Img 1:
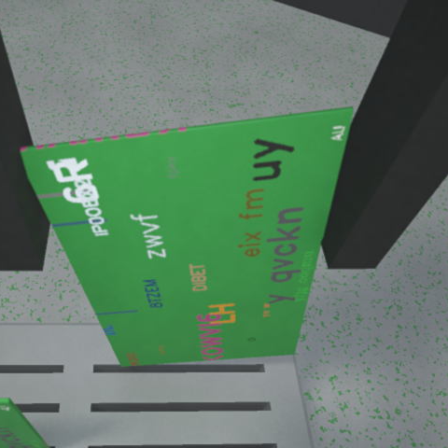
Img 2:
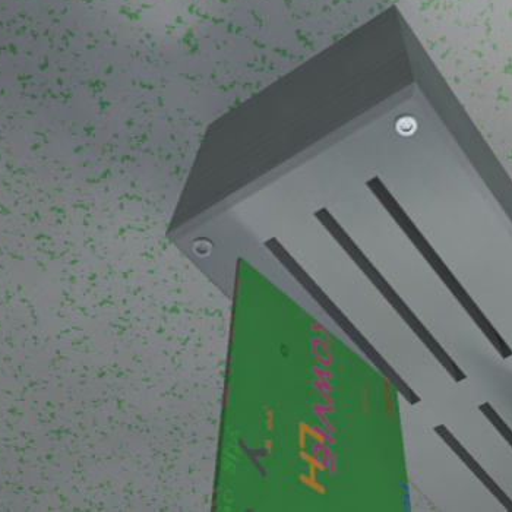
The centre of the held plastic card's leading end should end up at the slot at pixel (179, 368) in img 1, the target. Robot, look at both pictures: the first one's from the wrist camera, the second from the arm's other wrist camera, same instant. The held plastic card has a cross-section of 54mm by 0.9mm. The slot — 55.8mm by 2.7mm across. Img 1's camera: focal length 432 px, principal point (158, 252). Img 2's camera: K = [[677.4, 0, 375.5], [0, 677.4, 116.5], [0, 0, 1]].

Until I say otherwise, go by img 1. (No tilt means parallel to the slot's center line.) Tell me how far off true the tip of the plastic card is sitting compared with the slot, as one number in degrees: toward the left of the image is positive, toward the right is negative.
-11°

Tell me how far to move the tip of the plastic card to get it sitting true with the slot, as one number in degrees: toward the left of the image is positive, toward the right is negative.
11°

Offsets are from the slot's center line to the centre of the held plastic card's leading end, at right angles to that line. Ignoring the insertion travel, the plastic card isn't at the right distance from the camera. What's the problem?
It's too far from the camera.

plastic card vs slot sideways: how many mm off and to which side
7 mm, right

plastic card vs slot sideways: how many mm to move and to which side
7 mm, left
